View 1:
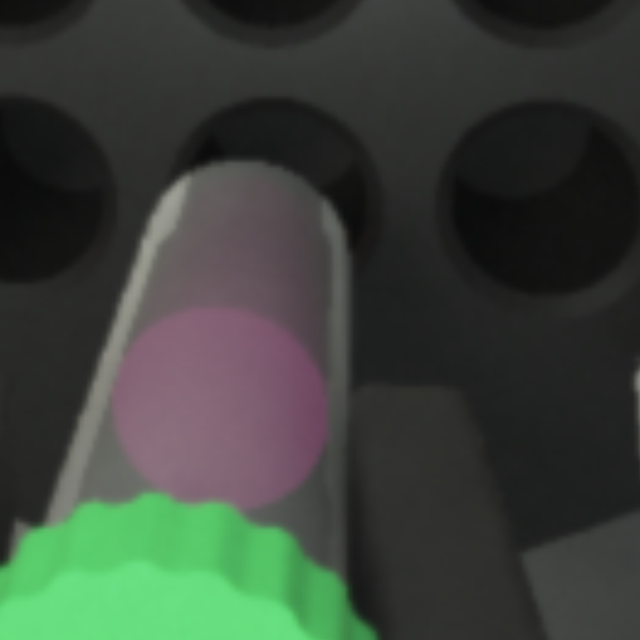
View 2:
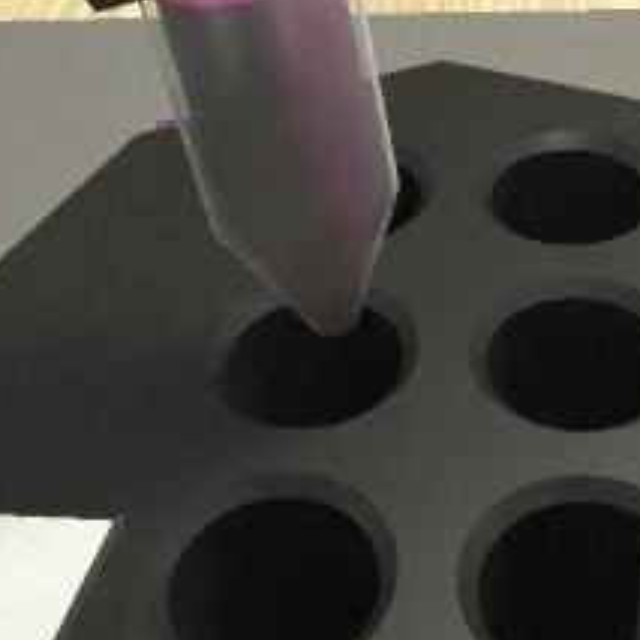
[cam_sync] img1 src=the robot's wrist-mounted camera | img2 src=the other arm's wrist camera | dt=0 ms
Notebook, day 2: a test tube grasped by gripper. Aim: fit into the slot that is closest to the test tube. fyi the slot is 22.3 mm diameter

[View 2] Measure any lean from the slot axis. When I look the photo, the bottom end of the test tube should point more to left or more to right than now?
left
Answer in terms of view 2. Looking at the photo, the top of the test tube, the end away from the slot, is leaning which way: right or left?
left
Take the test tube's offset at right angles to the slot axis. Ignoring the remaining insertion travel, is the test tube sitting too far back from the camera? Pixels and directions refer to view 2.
Yes.
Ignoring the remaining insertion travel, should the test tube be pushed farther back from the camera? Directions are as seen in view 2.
No.
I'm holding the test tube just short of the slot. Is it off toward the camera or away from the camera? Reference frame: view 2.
It's off away from the camera.
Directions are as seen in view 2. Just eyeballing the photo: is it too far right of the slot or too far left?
It's too far right.
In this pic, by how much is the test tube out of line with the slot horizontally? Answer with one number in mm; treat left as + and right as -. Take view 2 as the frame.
-3.3 mm
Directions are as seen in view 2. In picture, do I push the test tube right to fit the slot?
No
